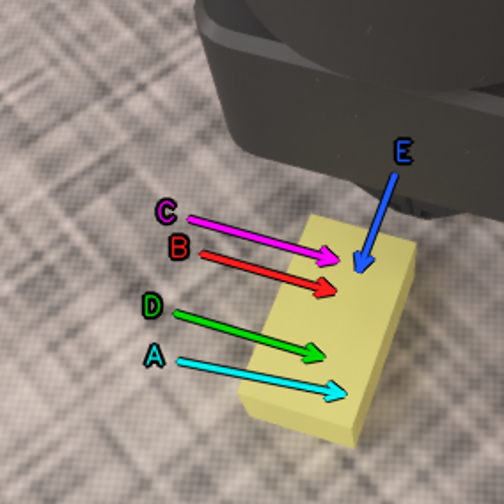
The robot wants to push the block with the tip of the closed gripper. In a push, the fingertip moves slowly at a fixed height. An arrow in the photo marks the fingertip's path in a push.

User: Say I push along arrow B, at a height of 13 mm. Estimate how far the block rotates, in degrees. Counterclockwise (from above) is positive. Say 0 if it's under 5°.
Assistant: -24
